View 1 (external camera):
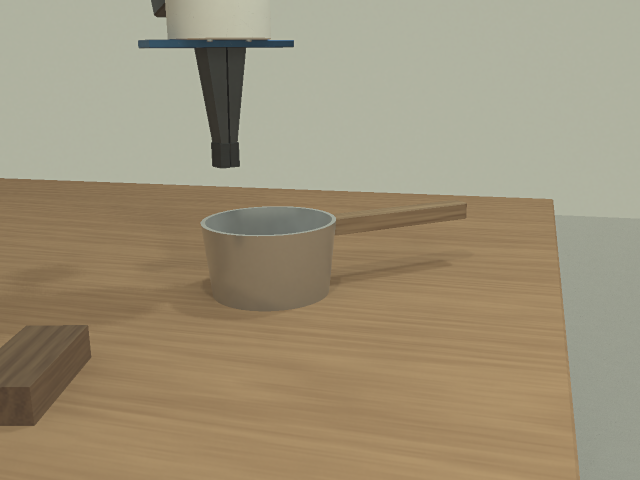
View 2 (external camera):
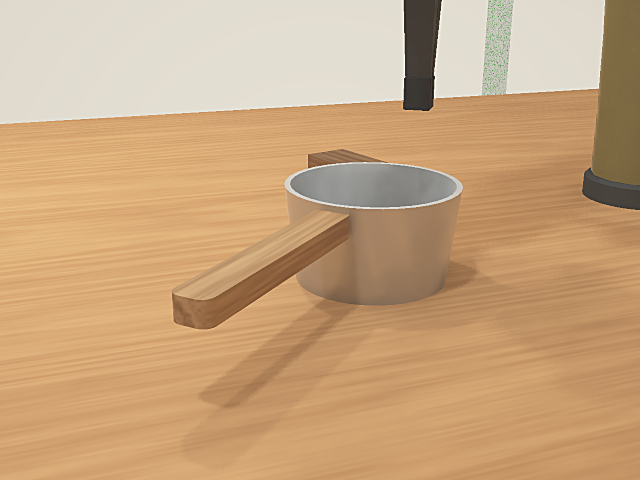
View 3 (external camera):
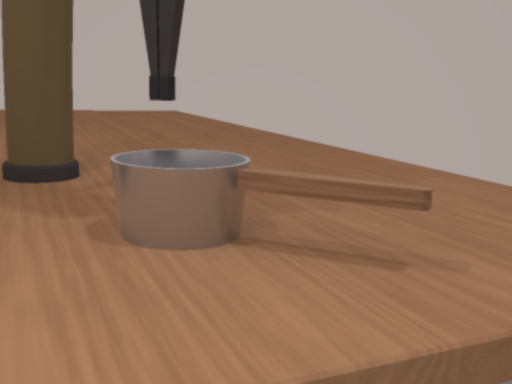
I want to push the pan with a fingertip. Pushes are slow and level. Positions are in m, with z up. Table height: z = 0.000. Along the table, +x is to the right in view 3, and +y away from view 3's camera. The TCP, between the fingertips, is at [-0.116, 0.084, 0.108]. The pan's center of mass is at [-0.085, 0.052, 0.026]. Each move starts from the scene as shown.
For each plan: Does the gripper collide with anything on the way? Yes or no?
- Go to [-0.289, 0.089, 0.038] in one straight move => No
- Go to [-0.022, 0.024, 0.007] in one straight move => Yes
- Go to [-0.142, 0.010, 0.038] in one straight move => Yes
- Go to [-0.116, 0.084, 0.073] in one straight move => No
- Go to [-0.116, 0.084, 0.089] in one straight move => No
